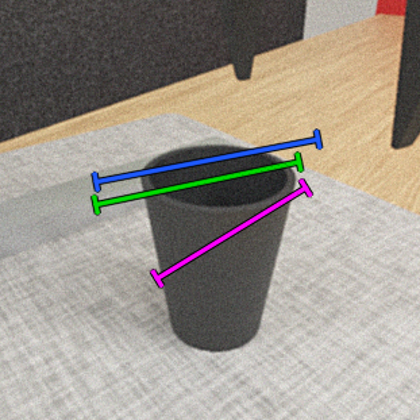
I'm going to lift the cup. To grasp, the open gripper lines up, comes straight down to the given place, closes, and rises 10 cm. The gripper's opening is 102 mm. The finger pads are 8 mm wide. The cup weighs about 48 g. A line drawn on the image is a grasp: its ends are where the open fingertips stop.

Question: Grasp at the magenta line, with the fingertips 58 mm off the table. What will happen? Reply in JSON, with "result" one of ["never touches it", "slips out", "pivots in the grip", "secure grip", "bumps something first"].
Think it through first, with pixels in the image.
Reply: Open fingertips: (157, 278) and (305, 187)
Way in: clear.
The fingers overlap it by 24 mm from their tips.
Width at the pads: 63 mm
Once gripped, the pads press on it about 10° from head-on.
Weight: about 48 g
Center of mass: (216, 256), 11 mm horizontally from the middle of where it's gripped
The pads can hold that.
Answer: {"result": "secure grip"}
